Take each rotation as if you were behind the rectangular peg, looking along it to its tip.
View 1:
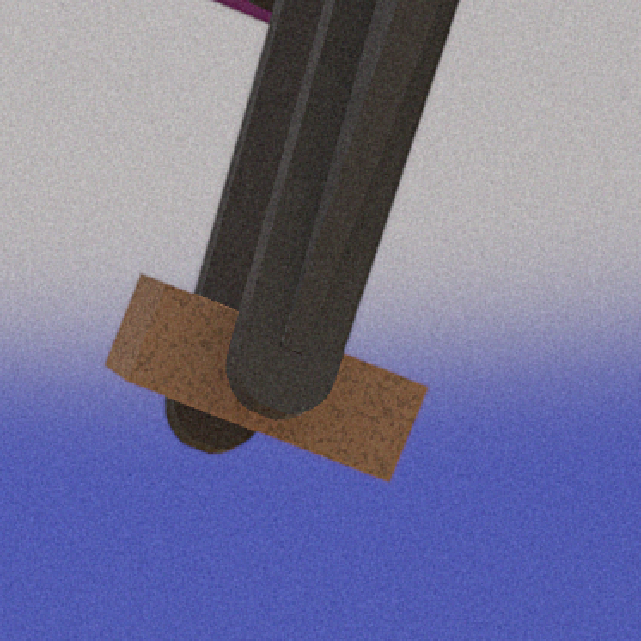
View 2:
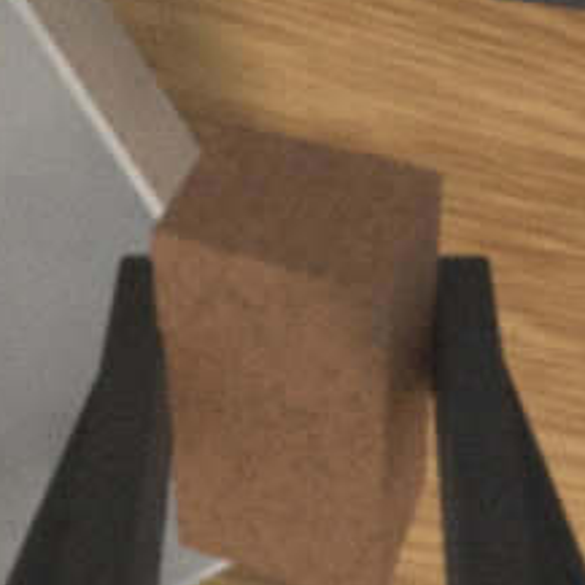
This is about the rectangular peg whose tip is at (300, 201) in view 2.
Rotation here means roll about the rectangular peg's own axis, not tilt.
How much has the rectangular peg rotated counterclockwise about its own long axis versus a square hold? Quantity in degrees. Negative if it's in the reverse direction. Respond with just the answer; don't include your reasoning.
20
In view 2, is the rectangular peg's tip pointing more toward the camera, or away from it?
Toward
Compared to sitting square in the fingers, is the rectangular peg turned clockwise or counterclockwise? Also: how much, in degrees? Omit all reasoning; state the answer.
20 degrees counterclockwise
